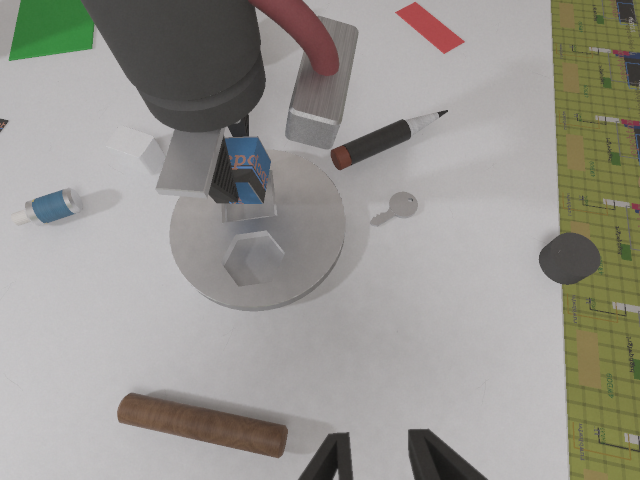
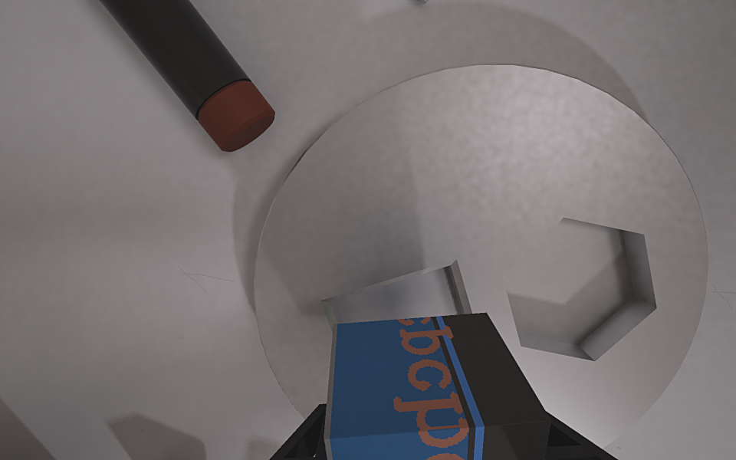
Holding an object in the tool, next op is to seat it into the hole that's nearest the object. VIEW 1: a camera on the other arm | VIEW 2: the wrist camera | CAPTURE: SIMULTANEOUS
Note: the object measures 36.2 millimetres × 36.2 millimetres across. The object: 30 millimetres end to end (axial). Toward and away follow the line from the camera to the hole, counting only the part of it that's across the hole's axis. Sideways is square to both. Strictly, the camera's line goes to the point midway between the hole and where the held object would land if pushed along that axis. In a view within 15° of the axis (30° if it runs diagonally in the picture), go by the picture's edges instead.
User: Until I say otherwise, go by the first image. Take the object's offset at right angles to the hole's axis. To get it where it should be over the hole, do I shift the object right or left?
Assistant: left

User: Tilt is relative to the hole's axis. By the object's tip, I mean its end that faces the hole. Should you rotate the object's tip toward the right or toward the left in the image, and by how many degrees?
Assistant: Toward the left, 9°

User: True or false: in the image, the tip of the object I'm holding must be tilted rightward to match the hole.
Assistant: False

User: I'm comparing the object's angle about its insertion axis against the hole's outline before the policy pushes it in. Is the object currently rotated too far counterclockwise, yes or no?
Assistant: No.

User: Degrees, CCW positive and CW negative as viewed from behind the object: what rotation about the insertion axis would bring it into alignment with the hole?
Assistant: 14°

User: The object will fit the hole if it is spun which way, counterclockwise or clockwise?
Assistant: counterclockwise
